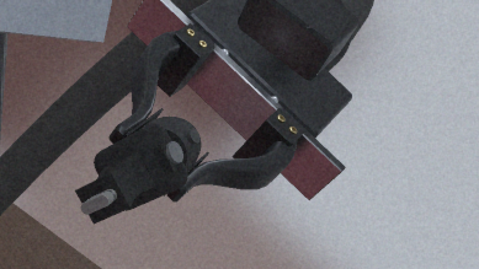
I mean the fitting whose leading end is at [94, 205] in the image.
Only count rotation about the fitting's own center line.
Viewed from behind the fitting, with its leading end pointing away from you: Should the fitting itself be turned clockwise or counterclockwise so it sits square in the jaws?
Clockwise
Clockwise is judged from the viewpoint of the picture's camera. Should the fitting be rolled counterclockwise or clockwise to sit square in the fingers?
Counterclockwise
